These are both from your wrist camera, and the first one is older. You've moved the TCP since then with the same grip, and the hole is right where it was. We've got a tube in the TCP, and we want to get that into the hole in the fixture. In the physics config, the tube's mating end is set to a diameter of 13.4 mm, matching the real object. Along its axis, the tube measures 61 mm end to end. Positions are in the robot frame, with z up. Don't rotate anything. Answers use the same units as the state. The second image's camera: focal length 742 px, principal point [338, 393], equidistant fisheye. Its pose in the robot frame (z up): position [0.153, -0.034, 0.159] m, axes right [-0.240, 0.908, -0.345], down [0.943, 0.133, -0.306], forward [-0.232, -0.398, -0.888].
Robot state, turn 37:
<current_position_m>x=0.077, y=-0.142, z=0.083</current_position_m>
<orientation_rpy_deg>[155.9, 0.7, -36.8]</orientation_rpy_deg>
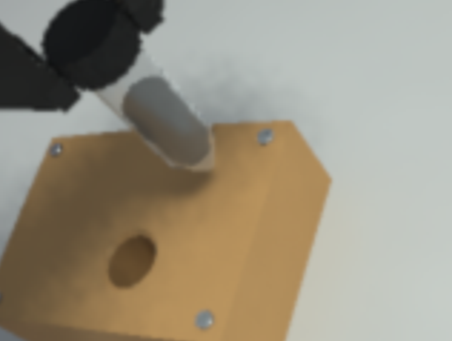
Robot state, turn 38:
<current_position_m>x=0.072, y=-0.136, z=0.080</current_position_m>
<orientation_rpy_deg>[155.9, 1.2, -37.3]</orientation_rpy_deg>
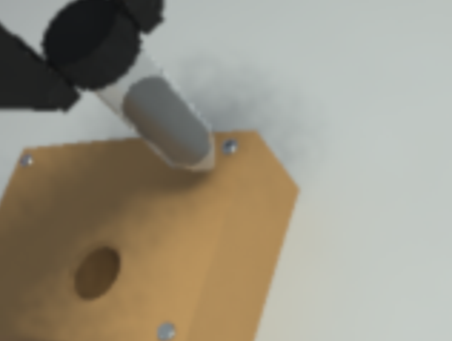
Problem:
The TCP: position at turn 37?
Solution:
x=0.077, y=-0.142, z=0.083
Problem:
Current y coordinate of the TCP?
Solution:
-0.136 m
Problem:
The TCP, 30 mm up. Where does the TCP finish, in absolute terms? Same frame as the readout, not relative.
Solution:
x=0.072, y=-0.136, z=0.110
